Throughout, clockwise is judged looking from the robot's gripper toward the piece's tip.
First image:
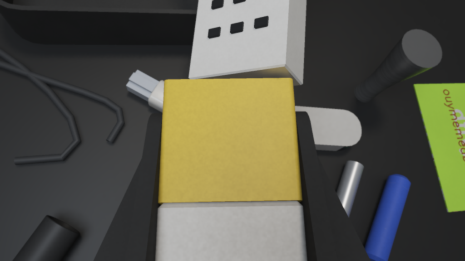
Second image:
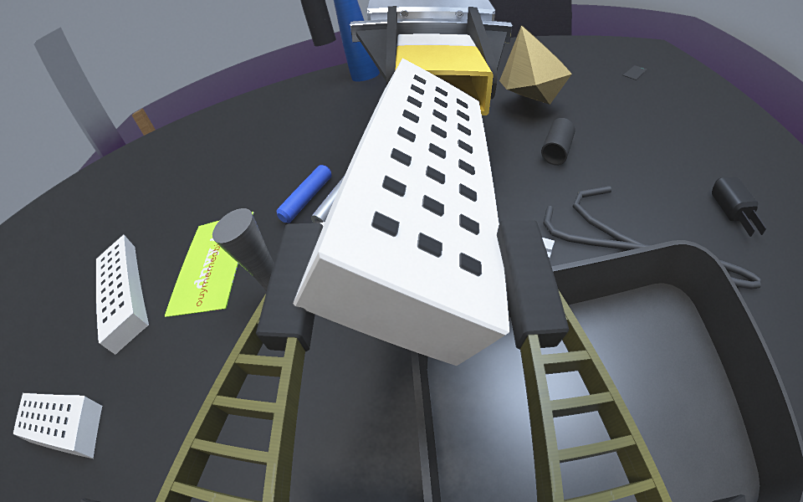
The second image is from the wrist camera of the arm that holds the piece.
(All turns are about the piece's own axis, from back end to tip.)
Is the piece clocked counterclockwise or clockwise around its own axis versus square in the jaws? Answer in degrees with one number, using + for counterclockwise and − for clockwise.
-30
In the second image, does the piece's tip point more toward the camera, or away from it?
Away
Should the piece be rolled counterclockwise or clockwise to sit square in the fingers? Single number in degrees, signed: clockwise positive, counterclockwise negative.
-30
